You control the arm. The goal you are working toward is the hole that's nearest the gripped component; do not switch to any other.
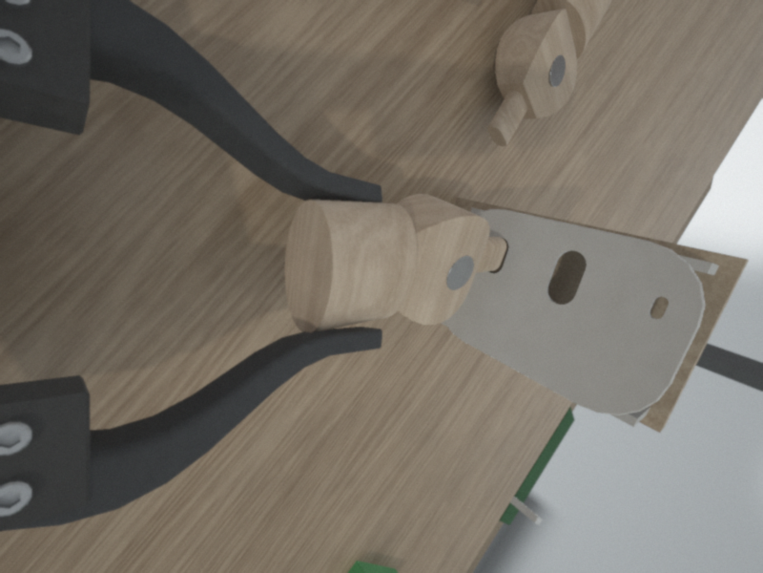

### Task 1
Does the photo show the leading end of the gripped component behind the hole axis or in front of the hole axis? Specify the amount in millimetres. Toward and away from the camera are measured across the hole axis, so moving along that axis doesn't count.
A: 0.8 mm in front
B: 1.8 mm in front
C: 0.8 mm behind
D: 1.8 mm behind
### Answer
B
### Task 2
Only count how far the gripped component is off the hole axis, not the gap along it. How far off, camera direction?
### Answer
1.8 mm too close to the camera.
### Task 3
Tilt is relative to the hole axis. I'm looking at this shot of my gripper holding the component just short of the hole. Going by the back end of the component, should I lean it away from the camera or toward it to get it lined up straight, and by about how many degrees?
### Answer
Toward the camera, 3.1°
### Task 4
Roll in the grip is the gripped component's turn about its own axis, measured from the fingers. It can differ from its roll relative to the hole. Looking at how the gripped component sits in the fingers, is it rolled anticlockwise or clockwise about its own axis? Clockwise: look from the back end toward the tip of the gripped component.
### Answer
clockwise
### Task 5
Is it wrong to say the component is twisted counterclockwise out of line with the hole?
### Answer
Yes
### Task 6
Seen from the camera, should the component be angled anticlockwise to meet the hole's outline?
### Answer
Yes
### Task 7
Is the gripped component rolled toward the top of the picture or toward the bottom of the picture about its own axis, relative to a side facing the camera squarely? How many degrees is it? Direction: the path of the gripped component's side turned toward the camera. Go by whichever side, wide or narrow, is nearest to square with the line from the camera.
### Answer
27.6° down
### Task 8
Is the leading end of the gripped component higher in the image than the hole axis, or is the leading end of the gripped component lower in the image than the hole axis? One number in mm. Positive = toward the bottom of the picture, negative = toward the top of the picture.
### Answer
-0.7
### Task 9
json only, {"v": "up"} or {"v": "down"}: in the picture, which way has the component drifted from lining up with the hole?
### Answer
{"v": "up"}
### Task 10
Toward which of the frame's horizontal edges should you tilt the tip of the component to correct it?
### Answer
Toward the bottom edge
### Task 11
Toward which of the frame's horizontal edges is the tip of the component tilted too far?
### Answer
Toward the top edge
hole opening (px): (496, 255)
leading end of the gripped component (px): (495, 253)
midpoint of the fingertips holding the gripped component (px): (371, 268)
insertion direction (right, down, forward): [0.73, 0.00, 0.68]
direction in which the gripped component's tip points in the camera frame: [0.78, -0.11, 0.62]
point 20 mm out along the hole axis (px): (467, 252)
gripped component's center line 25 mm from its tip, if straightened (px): (457, 248)
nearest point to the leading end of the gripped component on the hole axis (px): (491, 254)
